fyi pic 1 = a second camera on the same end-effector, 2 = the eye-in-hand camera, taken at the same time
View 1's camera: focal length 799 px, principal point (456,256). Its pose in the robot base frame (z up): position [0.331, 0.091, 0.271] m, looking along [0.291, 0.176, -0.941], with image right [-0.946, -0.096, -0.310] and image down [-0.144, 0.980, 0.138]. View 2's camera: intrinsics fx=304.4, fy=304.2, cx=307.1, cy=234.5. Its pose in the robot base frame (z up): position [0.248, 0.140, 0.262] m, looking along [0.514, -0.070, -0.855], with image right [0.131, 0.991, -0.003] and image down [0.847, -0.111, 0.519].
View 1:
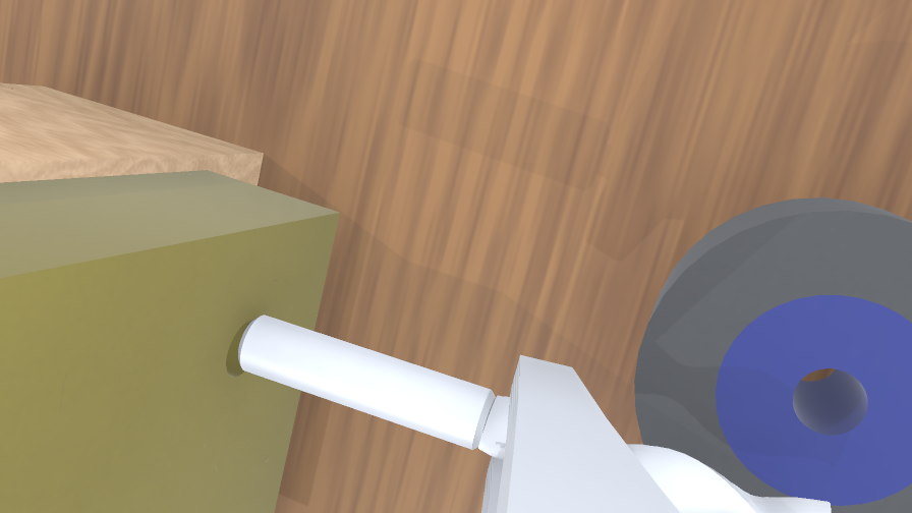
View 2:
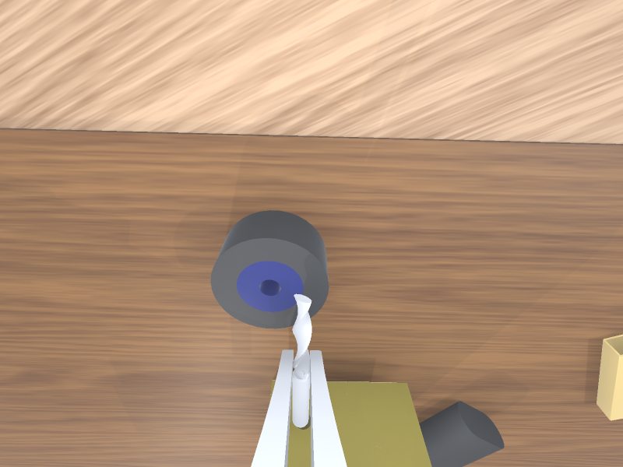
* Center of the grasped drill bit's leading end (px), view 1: (250,341)
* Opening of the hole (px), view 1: (244,348)
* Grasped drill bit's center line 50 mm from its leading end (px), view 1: (680,486)
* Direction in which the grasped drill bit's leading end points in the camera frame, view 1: [-0.94, -0.28, 0.19]
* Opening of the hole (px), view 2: (303,420)
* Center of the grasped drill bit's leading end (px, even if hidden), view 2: (300,420)
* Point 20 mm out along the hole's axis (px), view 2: (304,393)
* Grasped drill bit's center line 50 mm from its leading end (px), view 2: (302,331)
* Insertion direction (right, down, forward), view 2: [-0.02, 0.85, 0.52]
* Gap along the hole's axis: 1 mm
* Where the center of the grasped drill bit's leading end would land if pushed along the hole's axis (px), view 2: (300,421)
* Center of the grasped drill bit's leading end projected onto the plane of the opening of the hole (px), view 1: (245,339)
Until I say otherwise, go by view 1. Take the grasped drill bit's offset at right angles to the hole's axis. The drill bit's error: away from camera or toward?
Toward the camera.
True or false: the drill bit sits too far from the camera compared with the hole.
False
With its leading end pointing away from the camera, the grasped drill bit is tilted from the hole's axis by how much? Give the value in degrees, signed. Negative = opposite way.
-4
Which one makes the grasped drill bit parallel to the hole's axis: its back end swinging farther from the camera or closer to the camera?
Closer
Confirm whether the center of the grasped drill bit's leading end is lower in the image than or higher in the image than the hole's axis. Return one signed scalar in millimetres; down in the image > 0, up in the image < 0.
-1
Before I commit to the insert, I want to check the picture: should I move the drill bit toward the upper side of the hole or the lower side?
Move it toward the lower side in the picture.
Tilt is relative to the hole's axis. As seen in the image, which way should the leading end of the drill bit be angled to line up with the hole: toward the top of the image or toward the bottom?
top
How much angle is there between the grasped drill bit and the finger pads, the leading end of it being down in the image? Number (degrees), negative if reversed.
0
